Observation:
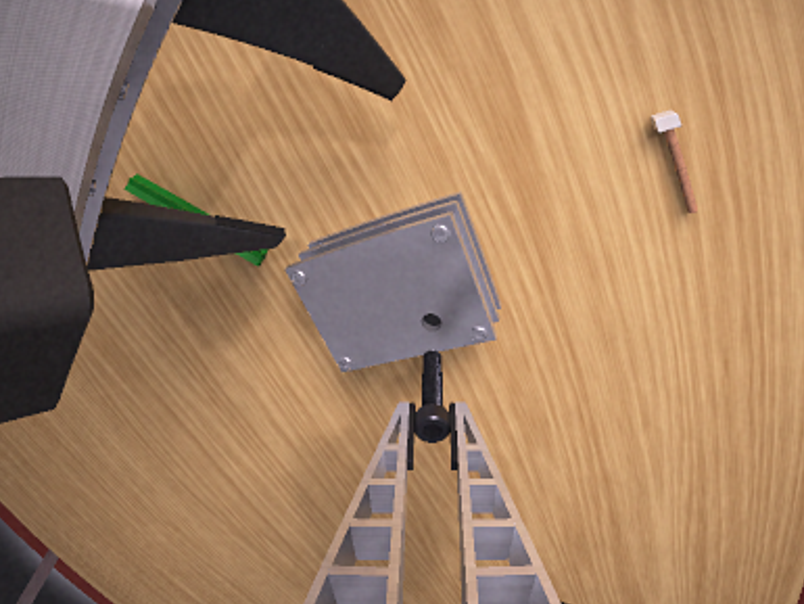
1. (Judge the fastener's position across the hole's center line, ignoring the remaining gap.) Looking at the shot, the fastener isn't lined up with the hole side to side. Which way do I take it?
Left
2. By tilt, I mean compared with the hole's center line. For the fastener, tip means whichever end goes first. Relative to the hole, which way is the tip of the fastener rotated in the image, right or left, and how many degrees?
Left, 10 degrees
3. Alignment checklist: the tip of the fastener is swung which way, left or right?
left
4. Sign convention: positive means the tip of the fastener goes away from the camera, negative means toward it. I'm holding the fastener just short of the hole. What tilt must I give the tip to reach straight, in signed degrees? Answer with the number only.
-5
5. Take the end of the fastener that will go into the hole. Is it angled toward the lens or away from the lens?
Away from the lens
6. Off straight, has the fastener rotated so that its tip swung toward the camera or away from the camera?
Away from the camera
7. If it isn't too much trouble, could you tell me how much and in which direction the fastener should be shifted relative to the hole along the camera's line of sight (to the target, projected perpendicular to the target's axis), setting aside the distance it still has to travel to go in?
9.4 mm toward the camera
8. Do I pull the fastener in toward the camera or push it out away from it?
Pull it in toward the camera, 9.4 mm.
